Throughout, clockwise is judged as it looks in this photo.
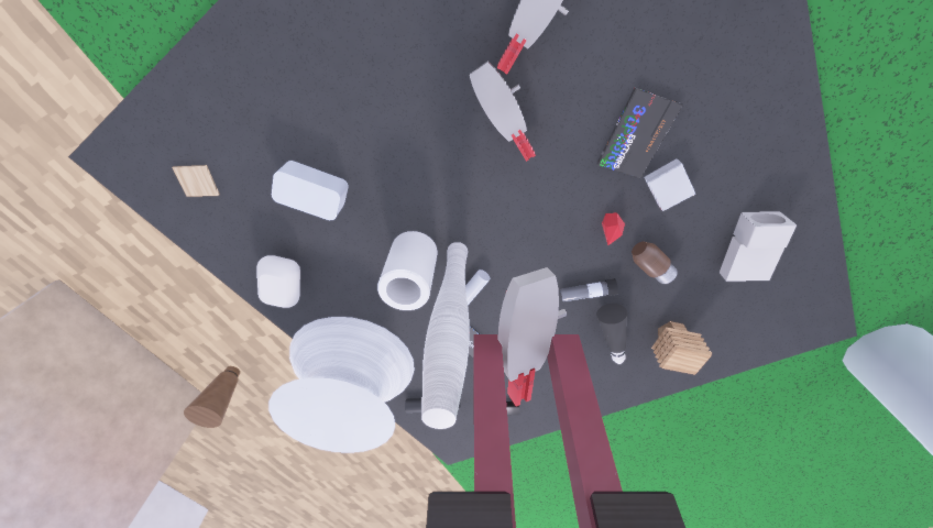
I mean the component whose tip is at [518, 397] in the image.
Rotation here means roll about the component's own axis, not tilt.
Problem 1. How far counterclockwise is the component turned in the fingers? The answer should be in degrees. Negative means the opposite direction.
25

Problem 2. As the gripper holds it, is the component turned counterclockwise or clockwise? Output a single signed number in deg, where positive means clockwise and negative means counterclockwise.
-25
